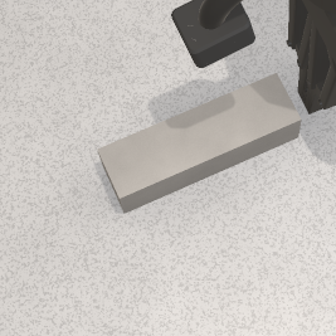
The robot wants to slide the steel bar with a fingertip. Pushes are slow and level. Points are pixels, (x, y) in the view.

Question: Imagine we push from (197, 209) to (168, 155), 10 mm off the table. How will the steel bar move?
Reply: It slides, and turns clockwise by about 25° (seen from above).
